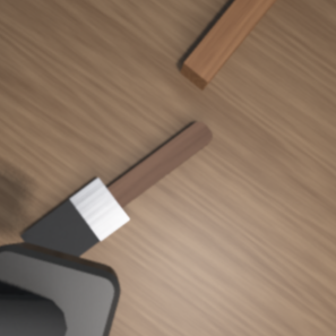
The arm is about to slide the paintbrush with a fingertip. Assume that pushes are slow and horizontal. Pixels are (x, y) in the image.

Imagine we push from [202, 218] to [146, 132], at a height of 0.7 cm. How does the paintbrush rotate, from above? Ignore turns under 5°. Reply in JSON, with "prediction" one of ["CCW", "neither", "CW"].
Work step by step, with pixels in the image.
In the image, it goes mostly up.
The center of mass is at [110, 201].
The push's line passes right of the center of mass.
Pushing up, right of the center of mass, turns it counterclockwise.
Answer: {"prediction": "CCW"}
